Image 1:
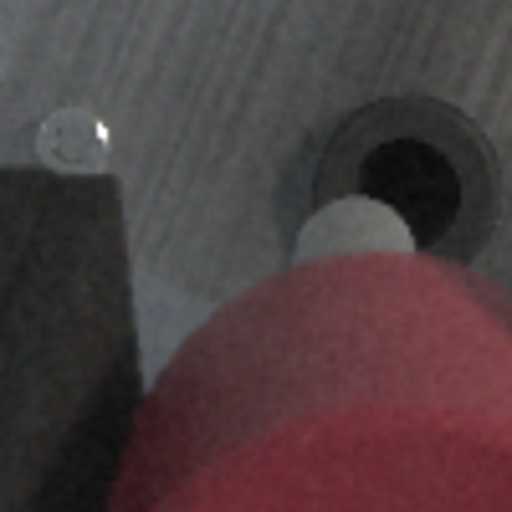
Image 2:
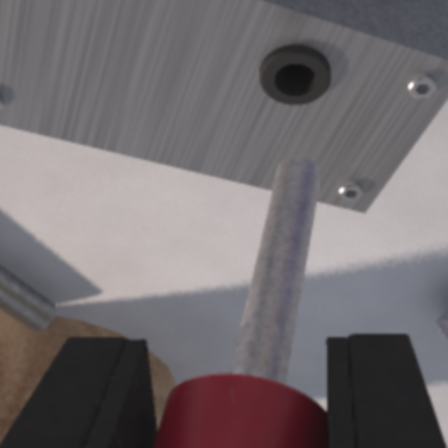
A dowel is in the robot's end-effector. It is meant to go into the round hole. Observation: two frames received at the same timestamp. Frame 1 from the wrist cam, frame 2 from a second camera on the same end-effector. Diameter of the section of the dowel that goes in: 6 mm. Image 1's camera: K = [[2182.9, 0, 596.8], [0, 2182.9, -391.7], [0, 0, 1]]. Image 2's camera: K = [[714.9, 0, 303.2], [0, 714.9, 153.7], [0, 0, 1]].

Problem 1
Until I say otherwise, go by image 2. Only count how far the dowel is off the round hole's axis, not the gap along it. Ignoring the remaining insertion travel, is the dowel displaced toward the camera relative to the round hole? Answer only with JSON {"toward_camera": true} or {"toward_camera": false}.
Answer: {"toward_camera": false}
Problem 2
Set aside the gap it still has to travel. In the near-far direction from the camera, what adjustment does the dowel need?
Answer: Move it nearer the camera.
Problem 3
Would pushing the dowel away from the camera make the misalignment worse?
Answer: Yes
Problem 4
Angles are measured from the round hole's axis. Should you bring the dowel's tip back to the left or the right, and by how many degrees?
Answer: The left, 10°
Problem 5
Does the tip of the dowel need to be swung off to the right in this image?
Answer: No.
